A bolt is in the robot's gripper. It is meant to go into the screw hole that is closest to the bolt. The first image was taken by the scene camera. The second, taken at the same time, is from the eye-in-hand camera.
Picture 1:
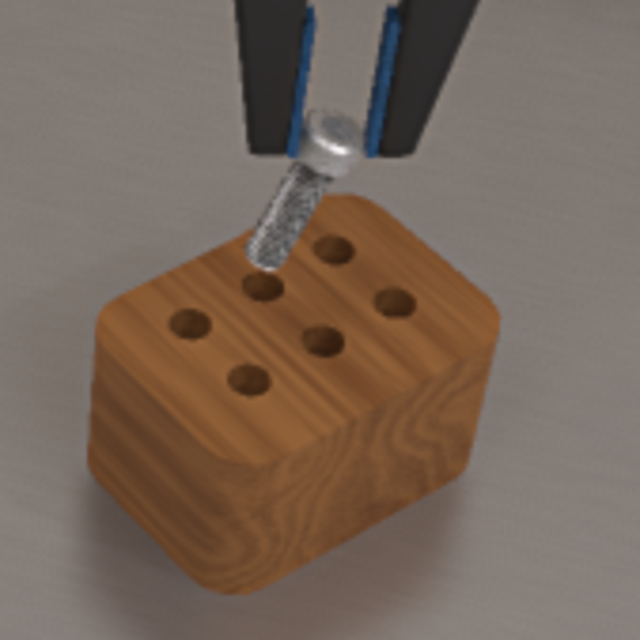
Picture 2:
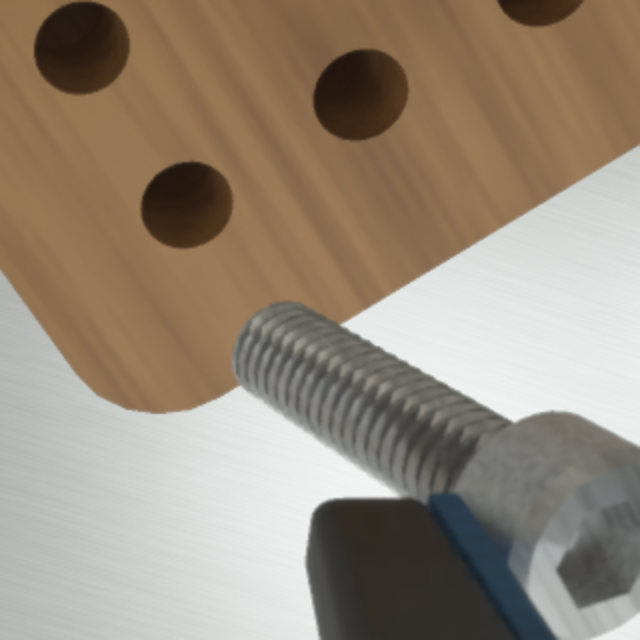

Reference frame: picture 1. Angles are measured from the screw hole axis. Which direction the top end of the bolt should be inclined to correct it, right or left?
It should be inclined to the left.

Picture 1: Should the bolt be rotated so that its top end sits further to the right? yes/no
no

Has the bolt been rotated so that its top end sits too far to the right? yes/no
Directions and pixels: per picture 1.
yes

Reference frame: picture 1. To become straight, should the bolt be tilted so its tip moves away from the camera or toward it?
It should be tilted so its tip moves away from the camera.

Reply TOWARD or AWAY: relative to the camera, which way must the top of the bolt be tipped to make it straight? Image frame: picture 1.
TOWARD

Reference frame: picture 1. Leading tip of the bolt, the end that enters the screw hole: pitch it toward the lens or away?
Away
